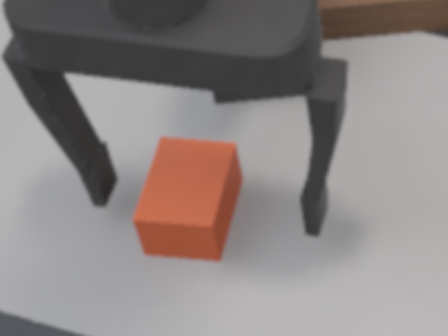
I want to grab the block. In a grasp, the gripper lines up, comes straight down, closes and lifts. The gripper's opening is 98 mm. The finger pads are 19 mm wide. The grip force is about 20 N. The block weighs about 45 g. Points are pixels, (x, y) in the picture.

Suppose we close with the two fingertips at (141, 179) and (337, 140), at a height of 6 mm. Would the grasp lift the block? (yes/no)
no
